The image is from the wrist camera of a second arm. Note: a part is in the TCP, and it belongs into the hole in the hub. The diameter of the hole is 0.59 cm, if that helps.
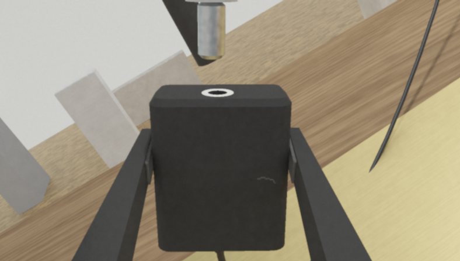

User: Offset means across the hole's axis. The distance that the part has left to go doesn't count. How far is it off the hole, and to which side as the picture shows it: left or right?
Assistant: 1 mm to the left
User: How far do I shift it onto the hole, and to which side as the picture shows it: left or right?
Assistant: 1 mm to the right
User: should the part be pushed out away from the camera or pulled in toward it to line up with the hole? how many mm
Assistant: pushed out away from the camera, 40 mm
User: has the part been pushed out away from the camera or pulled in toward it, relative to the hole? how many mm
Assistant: pulled in toward the camera, 40 mm
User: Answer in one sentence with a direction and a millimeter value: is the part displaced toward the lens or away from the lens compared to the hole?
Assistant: It is displaced 40 mm toward the lens.
